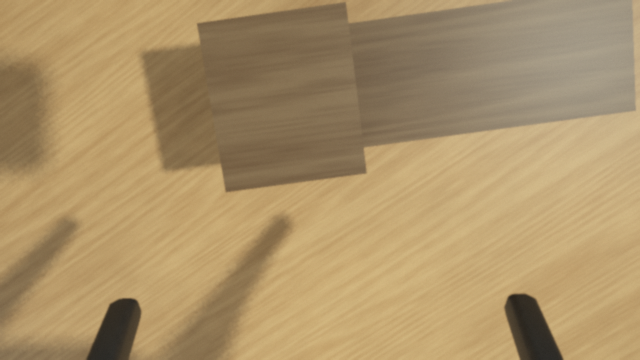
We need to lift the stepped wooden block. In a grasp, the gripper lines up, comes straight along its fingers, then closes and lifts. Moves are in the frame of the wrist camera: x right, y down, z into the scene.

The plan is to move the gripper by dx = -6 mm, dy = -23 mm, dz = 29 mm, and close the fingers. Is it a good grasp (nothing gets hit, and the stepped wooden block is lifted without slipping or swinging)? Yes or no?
No

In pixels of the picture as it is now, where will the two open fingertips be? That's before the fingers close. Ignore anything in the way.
(153, 194) and (445, 190)
